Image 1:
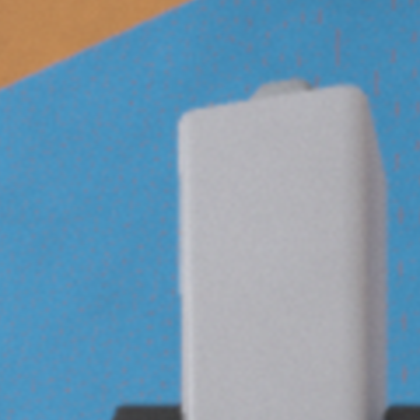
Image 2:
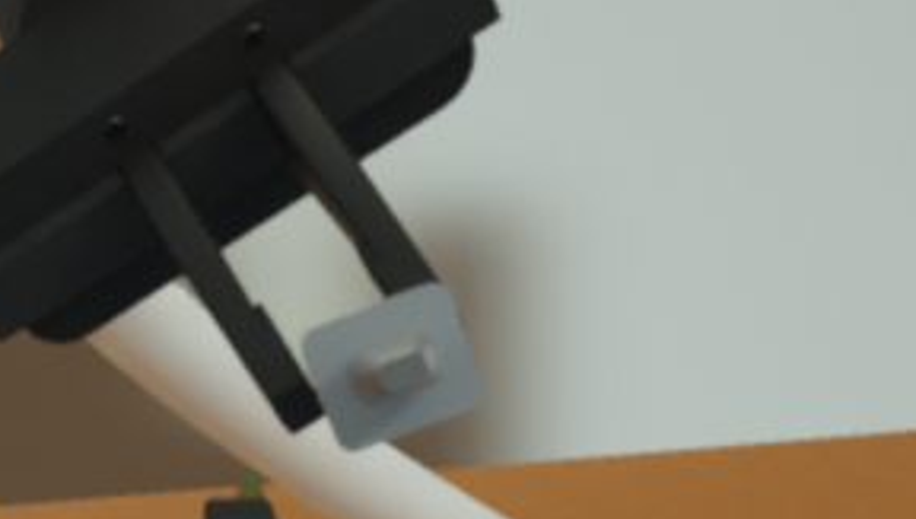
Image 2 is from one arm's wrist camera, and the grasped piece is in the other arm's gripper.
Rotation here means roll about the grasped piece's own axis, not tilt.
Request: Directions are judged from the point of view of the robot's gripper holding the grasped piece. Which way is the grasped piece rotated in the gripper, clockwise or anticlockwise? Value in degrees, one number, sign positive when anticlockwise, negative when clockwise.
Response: 10.8
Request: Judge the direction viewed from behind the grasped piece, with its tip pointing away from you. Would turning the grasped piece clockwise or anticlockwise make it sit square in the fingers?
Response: clockwise
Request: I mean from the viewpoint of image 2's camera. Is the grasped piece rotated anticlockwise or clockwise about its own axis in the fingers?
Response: clockwise
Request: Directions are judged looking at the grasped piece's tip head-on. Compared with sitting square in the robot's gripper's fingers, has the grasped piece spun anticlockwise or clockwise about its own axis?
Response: clockwise
